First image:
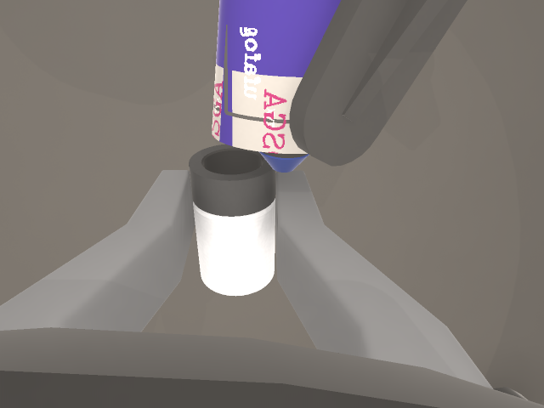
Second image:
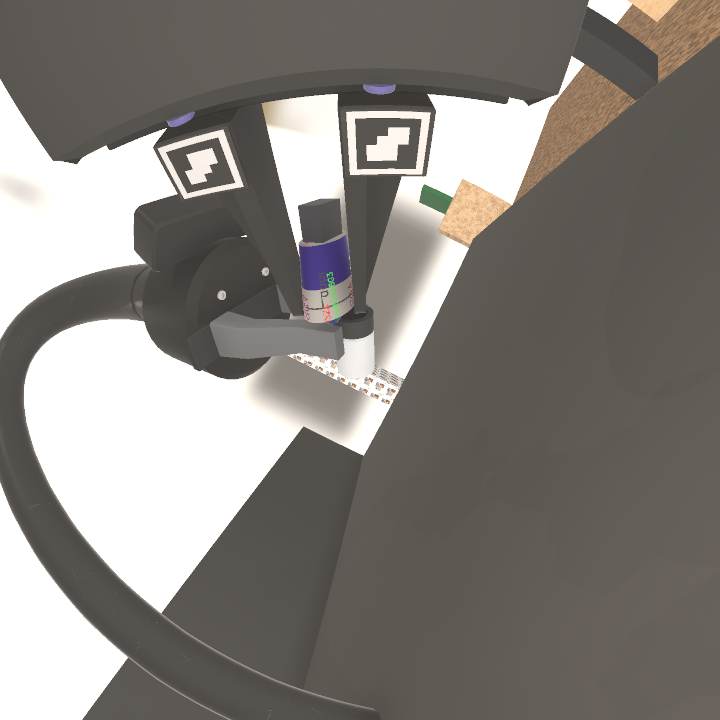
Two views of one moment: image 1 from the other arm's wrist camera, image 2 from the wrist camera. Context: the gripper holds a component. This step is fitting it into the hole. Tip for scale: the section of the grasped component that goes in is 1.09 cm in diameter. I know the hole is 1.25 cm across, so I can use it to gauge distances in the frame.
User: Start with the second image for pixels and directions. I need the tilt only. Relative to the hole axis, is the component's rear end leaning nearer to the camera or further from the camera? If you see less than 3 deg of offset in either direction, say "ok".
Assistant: ok
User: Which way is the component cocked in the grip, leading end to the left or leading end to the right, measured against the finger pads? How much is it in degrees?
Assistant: 1 deg right
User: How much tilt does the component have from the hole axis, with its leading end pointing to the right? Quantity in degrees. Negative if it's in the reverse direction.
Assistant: 1
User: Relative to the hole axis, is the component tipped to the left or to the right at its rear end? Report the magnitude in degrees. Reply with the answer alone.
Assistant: 1 deg left
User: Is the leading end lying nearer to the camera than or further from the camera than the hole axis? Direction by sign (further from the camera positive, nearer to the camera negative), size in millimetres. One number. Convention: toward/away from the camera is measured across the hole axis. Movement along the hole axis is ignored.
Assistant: -6.9
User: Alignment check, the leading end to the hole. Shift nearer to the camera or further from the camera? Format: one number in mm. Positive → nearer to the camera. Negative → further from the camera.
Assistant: -6.9
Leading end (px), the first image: [283, 167]
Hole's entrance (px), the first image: [232, 160]
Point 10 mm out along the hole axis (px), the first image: [230, 114]
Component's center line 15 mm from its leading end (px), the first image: [287, 94]
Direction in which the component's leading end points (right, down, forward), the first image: [-0.04, 0.85, 0.52]
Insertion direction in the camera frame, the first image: [-0.01, 0.86, 0.52]
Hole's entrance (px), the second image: [352, 312]
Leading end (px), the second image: [332, 321]
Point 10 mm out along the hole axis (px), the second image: [351, 291]
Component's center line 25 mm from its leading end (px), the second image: [326, 265]
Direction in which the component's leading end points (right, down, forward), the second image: [0.06, 0.79, 0.60]
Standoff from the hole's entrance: 0.2 mm
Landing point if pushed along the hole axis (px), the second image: [332, 321]
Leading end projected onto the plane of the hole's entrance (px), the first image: [283, 168]
